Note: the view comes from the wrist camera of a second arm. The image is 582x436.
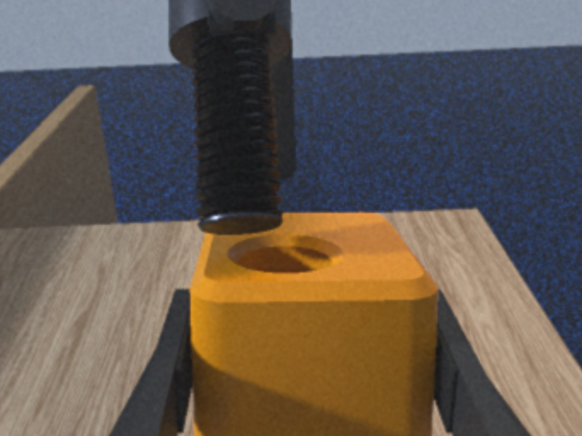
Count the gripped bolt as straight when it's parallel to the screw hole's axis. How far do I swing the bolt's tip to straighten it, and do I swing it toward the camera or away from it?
28°, away from the camera

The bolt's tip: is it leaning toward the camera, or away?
toward

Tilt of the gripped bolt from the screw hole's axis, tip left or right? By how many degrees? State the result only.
3 degrees right

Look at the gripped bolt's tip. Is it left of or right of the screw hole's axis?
left
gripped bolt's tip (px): [241, 227]
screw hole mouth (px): [285, 252]
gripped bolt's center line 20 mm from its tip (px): [235, 123]
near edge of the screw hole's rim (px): [287, 269]
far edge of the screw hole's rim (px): [283, 237]
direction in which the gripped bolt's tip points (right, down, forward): [0.07, 0.94, -0.34]
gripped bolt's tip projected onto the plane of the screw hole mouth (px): [241, 254]
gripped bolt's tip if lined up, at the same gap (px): [285, 224]
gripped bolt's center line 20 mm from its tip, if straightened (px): [239, 116]
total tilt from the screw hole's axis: 28 degrees
